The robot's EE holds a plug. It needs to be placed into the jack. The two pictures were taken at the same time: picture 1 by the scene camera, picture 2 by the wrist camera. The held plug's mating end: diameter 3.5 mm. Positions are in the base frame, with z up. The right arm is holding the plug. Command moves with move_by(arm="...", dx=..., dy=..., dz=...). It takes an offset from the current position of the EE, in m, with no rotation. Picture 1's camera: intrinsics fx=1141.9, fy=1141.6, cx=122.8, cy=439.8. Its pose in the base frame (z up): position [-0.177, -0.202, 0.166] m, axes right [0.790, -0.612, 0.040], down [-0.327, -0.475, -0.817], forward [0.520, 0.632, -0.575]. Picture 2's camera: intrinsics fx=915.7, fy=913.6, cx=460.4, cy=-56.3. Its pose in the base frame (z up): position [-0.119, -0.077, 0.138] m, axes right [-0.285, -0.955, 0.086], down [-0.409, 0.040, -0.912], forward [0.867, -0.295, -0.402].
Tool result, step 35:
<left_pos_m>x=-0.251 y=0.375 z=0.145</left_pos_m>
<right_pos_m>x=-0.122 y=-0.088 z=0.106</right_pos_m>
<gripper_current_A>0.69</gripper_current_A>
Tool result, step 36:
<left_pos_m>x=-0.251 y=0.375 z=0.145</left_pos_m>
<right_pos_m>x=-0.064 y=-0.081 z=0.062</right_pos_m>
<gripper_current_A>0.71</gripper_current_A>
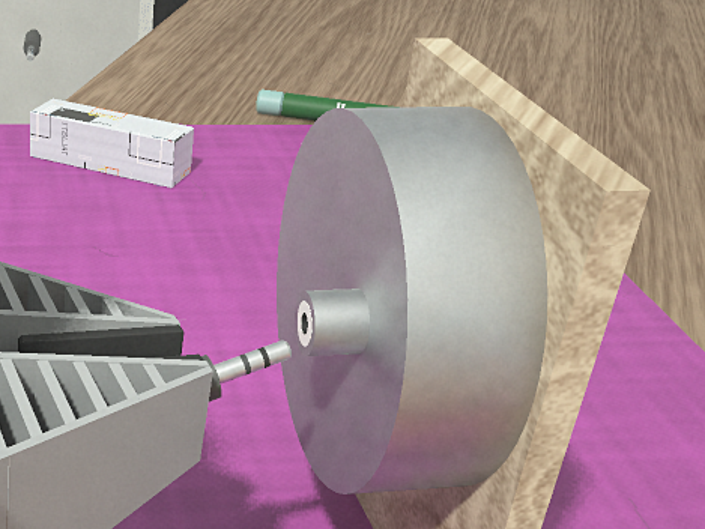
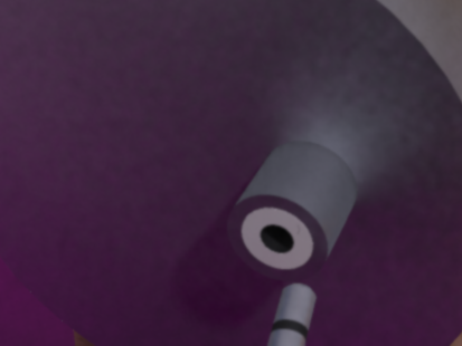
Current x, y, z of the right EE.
x=-0.064 y=-0.081 z=0.062

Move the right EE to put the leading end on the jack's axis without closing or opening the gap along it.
move_by(arm="right", dx=0.002, dy=0.004, dz=0.002)
